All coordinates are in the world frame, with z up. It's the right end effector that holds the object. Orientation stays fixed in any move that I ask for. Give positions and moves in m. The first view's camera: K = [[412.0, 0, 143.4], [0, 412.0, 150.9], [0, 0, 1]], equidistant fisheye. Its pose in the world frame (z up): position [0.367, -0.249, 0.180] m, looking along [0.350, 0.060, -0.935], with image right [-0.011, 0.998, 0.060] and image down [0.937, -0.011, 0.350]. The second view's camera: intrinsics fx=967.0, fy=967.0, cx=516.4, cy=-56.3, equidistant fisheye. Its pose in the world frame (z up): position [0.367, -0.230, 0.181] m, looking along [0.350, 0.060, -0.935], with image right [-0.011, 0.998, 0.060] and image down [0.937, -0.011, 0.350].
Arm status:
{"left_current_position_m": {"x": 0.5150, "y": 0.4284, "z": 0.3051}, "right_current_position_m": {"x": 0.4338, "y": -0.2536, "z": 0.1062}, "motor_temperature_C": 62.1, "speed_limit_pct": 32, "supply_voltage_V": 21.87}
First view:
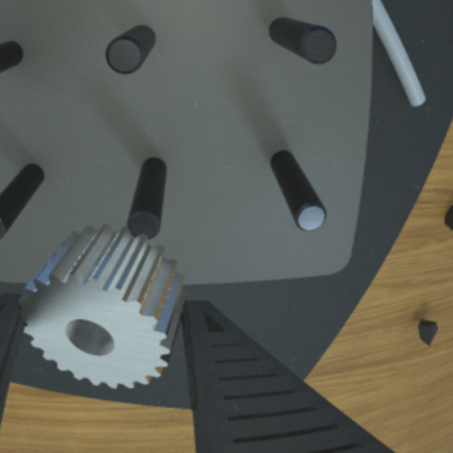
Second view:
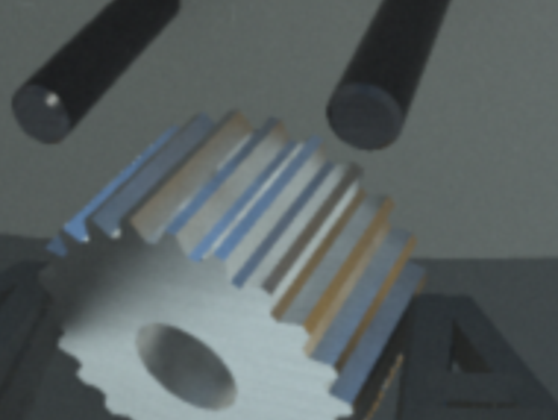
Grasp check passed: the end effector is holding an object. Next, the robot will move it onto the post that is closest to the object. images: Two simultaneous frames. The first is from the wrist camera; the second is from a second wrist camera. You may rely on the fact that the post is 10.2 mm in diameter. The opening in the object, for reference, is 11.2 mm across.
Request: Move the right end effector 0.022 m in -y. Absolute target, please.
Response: {"x": 0.4338, "y": -0.2756, "z": 0.1062}
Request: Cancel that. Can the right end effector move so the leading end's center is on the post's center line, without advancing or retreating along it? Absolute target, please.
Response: {"x": 0.4324, "y": -0.2499, "z": 0.1068}
